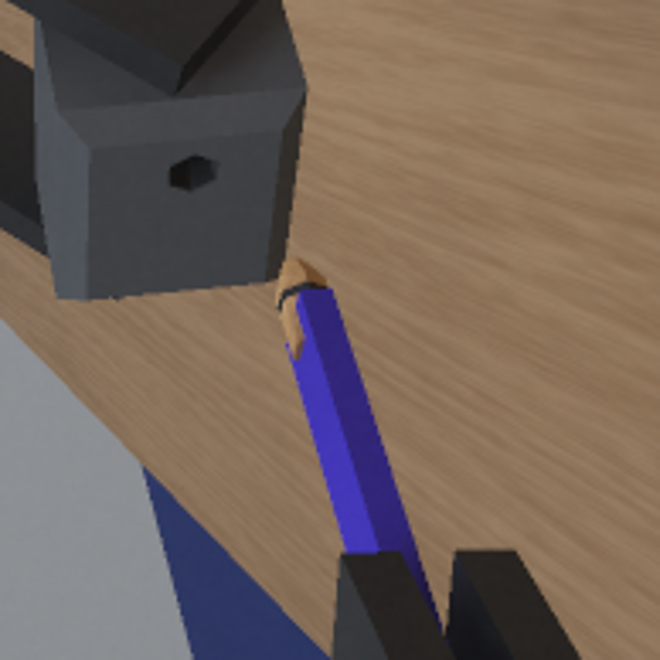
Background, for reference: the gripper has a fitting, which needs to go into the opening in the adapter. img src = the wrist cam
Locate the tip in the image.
[292, 263]

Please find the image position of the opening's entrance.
[193, 173]

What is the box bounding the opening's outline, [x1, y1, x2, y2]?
[170, 156, 217, 190]

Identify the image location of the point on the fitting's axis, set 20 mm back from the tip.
[362, 491]

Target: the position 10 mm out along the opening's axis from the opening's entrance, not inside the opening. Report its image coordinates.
[217, 271]

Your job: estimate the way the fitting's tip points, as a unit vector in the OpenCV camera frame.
[-0.09, -0.73, 0.67]

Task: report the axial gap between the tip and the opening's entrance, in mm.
12 mm

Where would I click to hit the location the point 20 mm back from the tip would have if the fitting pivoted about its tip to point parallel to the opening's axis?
[355, 492]

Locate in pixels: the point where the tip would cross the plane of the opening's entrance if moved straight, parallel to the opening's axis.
[259, 144]

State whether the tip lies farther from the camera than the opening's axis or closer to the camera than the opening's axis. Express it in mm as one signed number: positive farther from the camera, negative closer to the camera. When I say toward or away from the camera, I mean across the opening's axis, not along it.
-2

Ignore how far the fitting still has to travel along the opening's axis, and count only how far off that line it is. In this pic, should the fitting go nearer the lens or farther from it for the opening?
Farther

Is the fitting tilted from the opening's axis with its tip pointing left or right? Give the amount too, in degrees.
left, 1°

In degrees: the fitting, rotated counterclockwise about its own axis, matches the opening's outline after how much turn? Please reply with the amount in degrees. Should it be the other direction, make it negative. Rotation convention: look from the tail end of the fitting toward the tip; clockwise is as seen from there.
4
